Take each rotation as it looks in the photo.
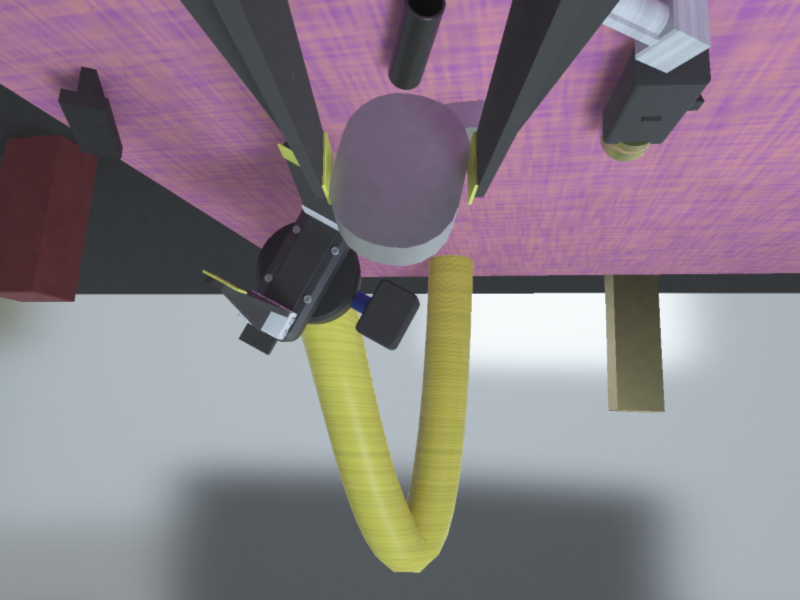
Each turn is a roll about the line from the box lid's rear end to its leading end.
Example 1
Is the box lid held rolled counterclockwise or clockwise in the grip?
clockwise

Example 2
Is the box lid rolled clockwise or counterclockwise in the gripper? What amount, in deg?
13° clockwise
